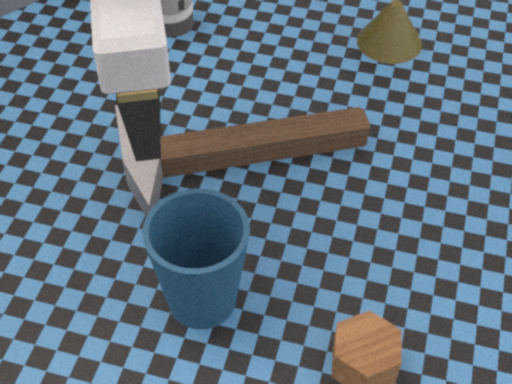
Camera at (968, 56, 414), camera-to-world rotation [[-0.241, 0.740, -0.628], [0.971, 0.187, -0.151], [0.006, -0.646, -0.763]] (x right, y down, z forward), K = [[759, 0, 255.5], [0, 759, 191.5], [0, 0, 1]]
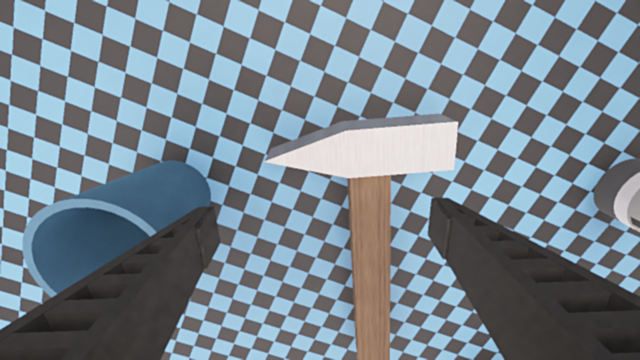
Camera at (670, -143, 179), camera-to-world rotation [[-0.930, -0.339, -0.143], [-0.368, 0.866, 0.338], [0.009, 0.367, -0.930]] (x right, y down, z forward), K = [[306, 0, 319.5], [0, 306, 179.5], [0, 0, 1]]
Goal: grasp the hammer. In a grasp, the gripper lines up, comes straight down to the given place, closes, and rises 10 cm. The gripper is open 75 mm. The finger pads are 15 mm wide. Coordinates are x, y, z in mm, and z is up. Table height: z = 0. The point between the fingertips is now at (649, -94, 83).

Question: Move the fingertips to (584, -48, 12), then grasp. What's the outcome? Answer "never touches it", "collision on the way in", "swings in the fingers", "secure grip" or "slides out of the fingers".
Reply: swings in the fingers

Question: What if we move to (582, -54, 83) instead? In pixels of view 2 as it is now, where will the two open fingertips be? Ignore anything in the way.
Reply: (345, 350) and (520, 343)

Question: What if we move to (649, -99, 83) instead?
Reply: (221, 211) and (436, 203)

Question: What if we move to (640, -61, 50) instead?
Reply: (237, 250) and (387, 244)

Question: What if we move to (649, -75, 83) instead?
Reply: (204, 266) and (403, 259)
